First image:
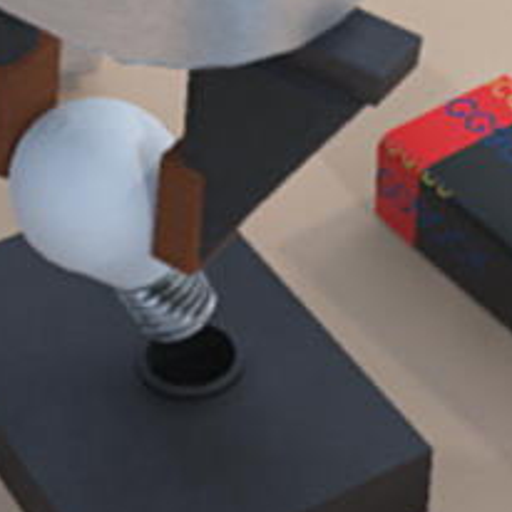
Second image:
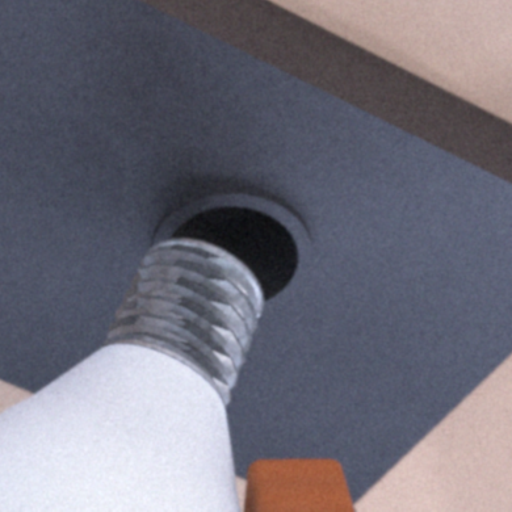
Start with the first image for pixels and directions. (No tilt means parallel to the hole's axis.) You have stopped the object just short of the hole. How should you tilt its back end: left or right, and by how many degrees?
Right, 22°
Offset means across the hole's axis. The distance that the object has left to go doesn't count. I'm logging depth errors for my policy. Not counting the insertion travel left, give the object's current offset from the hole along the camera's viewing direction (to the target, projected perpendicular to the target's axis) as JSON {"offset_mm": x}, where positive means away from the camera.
{"offset_mm": 4}
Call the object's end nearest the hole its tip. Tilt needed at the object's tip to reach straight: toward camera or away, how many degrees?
Away, 2°
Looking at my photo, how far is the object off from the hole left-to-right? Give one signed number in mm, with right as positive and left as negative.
-1 mm
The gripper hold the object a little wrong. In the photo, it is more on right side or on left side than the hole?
Left side
